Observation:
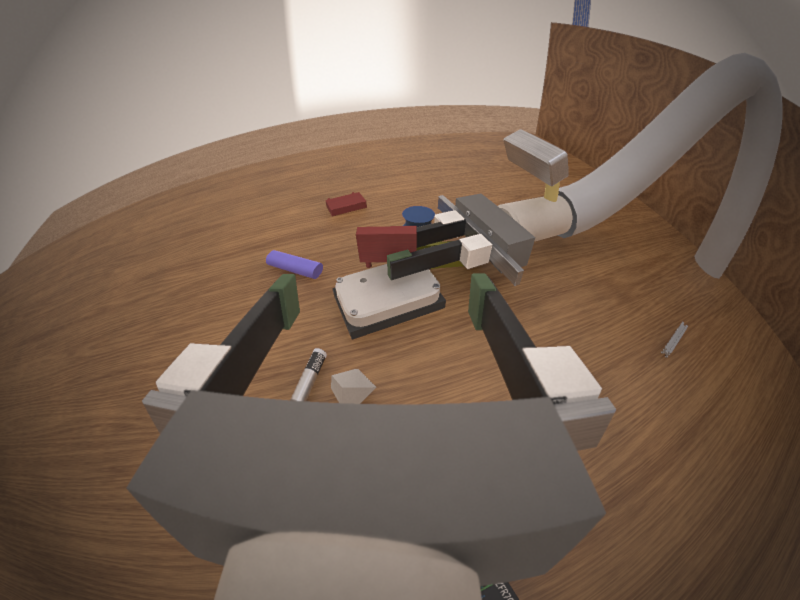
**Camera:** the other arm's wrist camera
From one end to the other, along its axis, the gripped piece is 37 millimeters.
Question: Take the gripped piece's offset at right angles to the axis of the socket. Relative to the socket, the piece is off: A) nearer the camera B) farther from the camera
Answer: B
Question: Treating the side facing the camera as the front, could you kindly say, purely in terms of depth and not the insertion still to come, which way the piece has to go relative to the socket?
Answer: Toward the front
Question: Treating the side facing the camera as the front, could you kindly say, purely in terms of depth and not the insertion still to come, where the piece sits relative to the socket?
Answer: Behind it
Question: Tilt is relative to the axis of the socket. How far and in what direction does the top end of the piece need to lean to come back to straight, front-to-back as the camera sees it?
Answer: 2.6° away from the camera
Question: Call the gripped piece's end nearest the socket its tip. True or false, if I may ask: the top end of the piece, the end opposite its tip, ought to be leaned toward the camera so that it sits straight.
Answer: False
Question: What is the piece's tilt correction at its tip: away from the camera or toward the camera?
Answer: The tip needs 2.6° toward the camera.
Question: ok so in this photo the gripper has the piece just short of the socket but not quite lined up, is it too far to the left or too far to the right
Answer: too far to the right
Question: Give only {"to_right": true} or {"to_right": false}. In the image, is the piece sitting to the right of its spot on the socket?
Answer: {"to_right": true}
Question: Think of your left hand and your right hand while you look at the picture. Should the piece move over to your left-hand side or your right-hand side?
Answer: It should move over to the left-hand side.
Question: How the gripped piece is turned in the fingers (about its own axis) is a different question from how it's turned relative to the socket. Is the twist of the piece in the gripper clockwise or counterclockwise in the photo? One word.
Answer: clockwise
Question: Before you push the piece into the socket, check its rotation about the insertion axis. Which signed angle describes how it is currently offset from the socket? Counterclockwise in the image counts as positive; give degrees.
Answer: -25.1°
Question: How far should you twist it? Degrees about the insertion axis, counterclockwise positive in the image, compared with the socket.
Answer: +25.1
